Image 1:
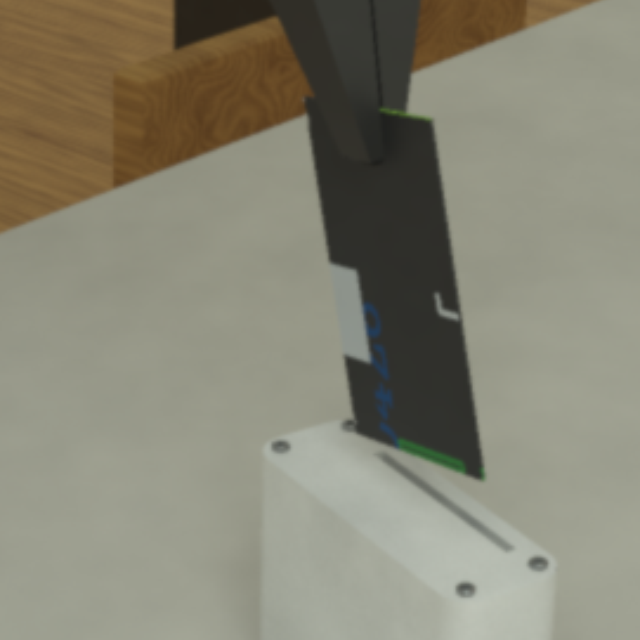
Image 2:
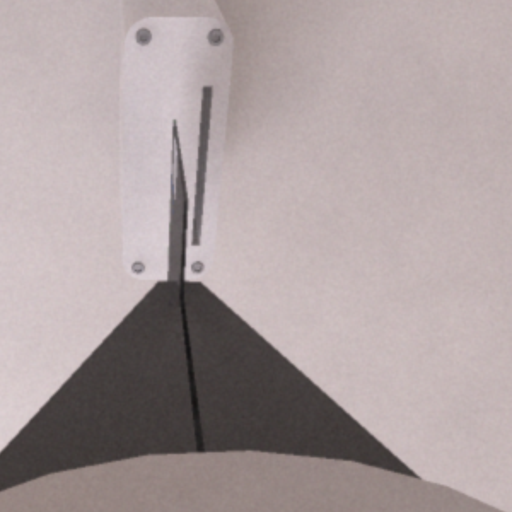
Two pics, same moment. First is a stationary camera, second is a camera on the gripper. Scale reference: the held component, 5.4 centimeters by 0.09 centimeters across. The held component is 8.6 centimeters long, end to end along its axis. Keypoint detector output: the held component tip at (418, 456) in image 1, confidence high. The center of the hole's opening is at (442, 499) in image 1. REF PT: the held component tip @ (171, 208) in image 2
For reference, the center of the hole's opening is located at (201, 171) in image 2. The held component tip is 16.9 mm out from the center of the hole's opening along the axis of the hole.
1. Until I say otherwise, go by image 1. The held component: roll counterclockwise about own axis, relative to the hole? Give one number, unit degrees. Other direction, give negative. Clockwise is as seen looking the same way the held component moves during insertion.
0
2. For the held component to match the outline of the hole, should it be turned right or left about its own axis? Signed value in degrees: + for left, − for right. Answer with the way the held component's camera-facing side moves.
0
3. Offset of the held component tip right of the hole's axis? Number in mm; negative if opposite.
-6
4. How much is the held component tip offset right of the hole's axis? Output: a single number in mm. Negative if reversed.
-6
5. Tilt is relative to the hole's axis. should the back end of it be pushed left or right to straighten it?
right
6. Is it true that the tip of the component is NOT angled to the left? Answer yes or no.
yes
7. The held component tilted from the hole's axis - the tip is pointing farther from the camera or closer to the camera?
closer
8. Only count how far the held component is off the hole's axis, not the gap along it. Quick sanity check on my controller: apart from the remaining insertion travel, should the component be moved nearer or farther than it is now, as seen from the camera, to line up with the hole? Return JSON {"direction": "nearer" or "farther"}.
{"direction": "farther"}
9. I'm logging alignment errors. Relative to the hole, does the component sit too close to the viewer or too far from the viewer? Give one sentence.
It sits too close to the viewer.
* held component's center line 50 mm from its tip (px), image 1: (388, 255)
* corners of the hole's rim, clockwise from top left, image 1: (373, 454), (383, 450), (516, 548), (506, 552)
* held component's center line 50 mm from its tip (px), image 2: (175, 268)
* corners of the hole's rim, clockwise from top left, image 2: (202, 86), (212, 86), (200, 245), (191, 245)
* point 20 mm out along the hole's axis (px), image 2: (208, 201)
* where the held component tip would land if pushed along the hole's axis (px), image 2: (167, 183)
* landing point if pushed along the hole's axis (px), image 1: (416, 519)
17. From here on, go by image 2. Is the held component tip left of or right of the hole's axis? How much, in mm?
left, 12 mm
